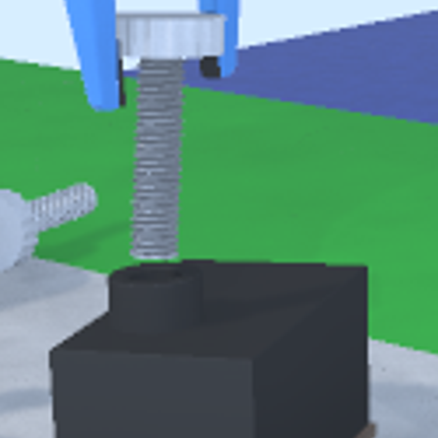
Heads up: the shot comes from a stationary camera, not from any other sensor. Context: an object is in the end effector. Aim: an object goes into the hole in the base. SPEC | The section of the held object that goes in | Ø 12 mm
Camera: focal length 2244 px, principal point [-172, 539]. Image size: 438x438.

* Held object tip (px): [153, 255]
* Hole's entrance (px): [154, 273]
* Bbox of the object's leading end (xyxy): [130, 251, 177, 259]
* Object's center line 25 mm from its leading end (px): [157, 152]
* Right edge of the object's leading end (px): [177, 256]
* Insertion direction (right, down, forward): [0.10, 0.93, 0.35]
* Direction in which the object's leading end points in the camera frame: [0.00, 0.96, 0.29]
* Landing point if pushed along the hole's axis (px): [154, 276]
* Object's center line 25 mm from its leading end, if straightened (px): [148, 153]

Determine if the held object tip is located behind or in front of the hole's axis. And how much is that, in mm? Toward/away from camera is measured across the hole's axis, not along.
Unclear from this view: somewhere between 11.0 mm in front and 4.0 mm behind. I'd look again from closer, or from another side.

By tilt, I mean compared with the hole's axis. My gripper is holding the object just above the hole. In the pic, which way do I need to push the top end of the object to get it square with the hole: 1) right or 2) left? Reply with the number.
2

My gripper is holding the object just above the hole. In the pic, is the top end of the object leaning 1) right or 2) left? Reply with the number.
1
